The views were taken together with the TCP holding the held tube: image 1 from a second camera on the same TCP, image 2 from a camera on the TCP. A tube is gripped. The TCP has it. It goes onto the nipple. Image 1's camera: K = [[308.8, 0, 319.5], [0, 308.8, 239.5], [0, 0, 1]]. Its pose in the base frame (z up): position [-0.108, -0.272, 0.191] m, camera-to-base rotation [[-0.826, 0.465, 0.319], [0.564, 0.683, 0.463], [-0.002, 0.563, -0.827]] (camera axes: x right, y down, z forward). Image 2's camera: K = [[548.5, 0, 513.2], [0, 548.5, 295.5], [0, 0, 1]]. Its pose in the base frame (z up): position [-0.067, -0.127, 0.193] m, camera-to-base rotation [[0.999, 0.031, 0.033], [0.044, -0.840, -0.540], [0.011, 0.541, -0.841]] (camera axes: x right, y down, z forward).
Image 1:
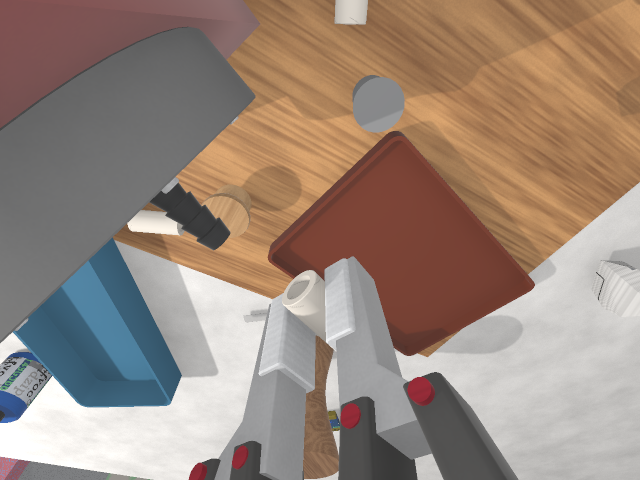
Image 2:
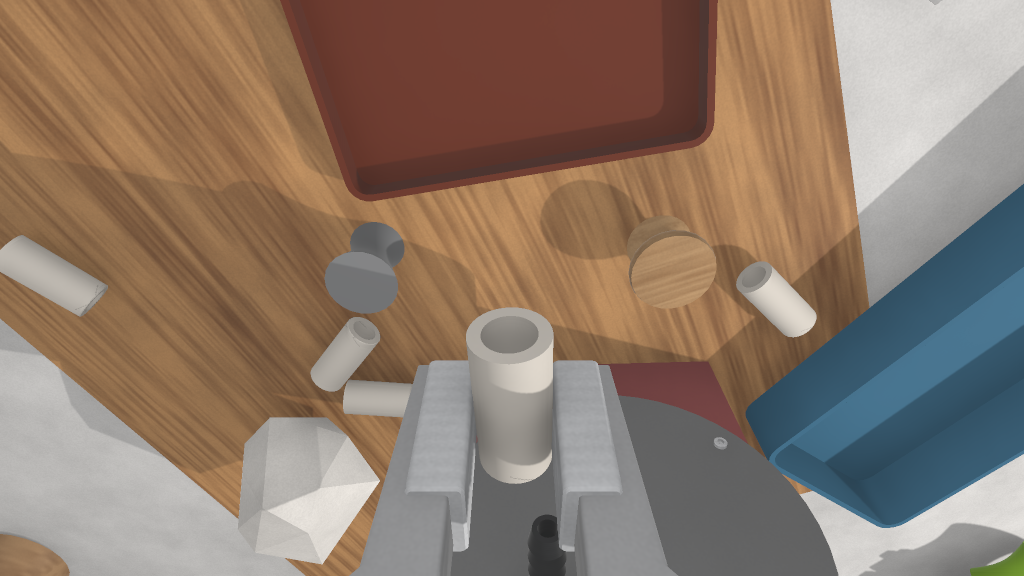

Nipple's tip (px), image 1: (221, 240)
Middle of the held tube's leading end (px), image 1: (298, 287)
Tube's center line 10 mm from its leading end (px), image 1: (317, 304)
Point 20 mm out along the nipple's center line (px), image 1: (266, 279)
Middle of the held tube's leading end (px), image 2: (515, 453)
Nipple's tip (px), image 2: (547, 528)
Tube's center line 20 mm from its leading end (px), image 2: (512, 385)
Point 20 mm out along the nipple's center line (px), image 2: (548, 473)
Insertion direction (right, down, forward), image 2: [0.02, 0.84, 0.54]
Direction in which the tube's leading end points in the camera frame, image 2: [0.04, 0.81, 0.59]
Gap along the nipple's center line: 28 mm
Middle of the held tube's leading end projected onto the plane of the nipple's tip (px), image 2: (518, 534)
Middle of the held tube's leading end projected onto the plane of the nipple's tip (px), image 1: (236, 231)

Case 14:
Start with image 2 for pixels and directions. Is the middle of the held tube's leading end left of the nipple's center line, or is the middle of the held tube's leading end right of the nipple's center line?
Left

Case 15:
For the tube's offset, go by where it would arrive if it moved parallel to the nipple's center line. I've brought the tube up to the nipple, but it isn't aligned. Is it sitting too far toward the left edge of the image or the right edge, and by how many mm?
The left edge, 7 mm

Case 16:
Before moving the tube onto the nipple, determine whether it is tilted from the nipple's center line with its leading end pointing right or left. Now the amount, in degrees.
1 degree right

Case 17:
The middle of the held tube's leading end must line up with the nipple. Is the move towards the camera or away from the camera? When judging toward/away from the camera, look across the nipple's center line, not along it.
Away

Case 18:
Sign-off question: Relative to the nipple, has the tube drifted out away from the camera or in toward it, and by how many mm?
In toward the camera, 2 mm

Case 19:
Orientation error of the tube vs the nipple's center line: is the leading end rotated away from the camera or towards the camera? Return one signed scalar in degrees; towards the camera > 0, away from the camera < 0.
-3

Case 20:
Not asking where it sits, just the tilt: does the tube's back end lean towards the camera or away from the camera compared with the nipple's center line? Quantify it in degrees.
3 degrees towards

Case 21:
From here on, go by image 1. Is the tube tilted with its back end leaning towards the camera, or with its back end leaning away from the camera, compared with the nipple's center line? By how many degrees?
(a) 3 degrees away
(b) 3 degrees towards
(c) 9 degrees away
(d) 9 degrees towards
b

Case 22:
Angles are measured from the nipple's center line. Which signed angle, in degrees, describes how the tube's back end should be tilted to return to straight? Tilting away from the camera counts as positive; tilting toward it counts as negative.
+3°

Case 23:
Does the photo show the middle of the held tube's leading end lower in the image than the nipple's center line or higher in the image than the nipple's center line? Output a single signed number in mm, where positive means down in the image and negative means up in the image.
-5
